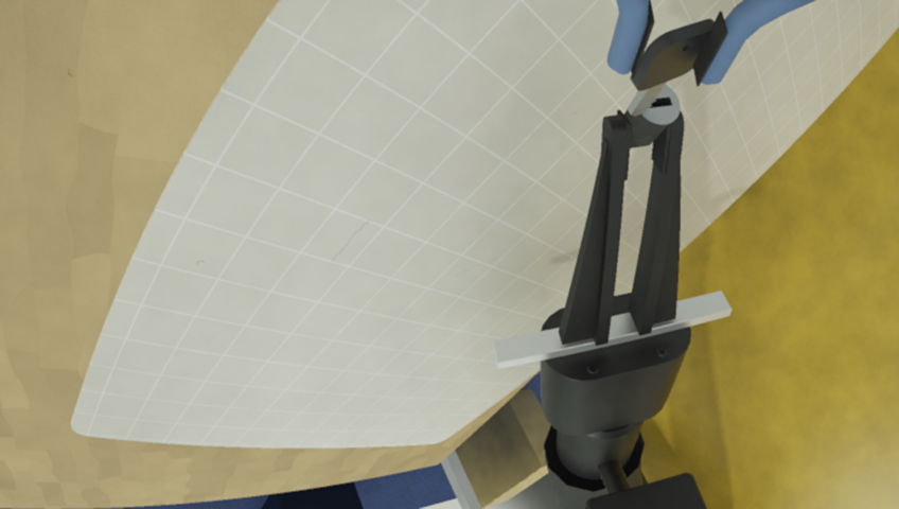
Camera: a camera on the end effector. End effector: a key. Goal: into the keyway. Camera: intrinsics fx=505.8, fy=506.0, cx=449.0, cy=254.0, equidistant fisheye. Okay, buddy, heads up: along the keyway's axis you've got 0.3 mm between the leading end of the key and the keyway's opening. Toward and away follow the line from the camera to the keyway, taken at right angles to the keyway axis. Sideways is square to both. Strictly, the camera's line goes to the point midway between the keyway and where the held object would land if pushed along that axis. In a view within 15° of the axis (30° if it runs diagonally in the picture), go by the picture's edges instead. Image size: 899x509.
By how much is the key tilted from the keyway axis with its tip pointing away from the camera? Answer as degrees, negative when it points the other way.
-5
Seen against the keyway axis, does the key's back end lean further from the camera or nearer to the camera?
further
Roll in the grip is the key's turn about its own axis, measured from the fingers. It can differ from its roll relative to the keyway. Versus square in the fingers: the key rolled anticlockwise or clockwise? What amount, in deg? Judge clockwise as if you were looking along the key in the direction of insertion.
anticlockwise, 30°
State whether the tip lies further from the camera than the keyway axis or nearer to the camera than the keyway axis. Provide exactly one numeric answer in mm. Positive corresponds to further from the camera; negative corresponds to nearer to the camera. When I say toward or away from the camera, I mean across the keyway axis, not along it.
-7.3
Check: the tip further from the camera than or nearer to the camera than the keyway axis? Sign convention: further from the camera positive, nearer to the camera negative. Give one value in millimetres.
-7.3
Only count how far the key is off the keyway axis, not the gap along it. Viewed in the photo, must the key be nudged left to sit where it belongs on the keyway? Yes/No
No
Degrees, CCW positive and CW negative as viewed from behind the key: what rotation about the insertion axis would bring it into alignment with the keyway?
-15°
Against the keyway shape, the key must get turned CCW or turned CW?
CW
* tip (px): (636, 112)
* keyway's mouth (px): (658, 102)
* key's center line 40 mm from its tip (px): (692, 30)
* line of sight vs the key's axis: 35°
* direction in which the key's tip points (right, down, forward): [0.00, 0.21, 0.98]
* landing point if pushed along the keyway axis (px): (636, 112)
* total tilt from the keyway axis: 5°
